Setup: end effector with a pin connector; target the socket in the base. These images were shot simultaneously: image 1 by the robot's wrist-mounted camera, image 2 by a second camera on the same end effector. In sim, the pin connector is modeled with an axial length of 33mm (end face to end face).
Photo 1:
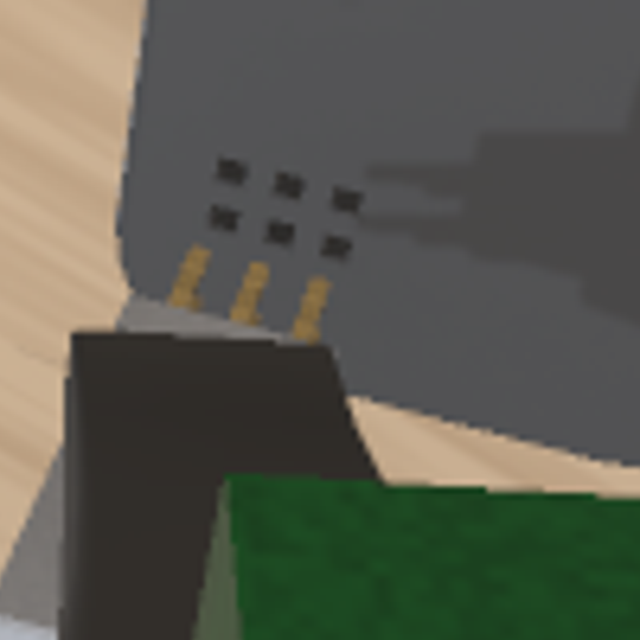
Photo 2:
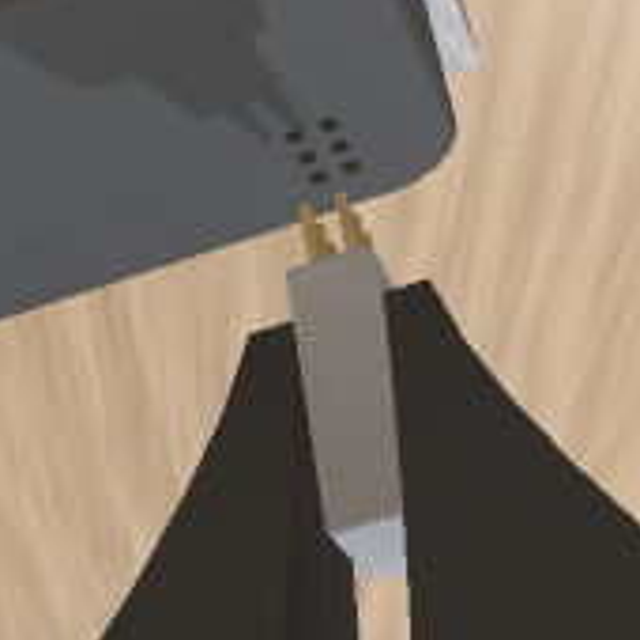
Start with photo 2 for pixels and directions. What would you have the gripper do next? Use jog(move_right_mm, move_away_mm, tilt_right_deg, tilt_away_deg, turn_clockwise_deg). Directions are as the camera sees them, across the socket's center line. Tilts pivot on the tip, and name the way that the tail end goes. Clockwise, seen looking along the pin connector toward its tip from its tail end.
jog(0.0, 0.1, 0, 0, 0)
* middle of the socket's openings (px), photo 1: [285, 211]
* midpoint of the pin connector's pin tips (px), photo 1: [255, 294]
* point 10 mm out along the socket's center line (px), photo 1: [246, 309]
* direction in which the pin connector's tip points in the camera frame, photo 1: [0.22, -0.58, 0.79]
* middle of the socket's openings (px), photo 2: [323, 152]
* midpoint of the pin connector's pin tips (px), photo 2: [335, 221]
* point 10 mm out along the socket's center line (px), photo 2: [338, 235]
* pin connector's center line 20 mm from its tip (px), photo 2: [370, 406]
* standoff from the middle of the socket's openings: 8.5 mm
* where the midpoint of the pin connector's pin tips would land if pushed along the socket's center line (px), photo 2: [322, 152]
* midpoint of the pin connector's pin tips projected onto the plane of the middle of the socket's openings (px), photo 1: [287, 212]
